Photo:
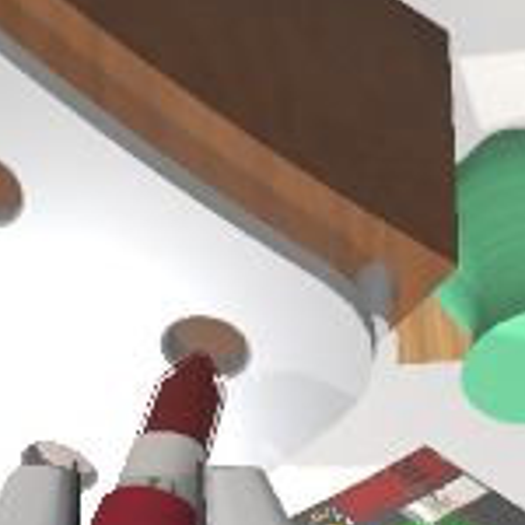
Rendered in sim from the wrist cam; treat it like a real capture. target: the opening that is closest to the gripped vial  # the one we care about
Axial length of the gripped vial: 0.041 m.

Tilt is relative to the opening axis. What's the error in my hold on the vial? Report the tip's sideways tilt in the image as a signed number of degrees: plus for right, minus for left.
-3°

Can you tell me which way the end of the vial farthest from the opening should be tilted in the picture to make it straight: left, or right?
Left

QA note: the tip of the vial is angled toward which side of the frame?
Left
